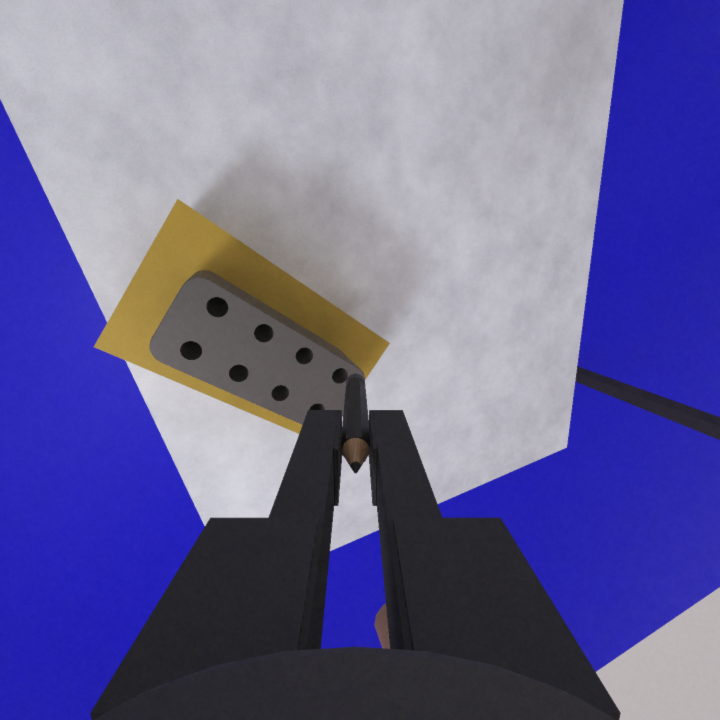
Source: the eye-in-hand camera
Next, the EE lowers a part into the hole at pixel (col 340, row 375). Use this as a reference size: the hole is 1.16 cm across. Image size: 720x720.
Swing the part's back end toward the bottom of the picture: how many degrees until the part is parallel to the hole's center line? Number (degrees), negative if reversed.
6

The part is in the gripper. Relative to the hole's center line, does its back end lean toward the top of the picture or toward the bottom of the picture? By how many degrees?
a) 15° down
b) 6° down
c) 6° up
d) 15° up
c

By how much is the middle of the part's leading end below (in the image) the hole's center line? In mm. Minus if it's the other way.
-12.0

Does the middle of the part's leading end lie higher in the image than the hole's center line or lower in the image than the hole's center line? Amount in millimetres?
higher, 12.0 mm
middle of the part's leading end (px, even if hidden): (355, 382)
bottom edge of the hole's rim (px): (340, 383)
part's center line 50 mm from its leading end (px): (355, 416)
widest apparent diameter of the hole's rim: 17 px
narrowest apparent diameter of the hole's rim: 15 px
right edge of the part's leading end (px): (363, 382)
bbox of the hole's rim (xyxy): [332, 368, 347, 383]
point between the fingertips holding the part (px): (355, 433)
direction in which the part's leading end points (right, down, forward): [0.00, -0.25, 0.97]
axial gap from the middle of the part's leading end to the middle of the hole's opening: 40.1 mm
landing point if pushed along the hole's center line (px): (335, 360)
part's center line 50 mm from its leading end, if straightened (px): (393, 424)
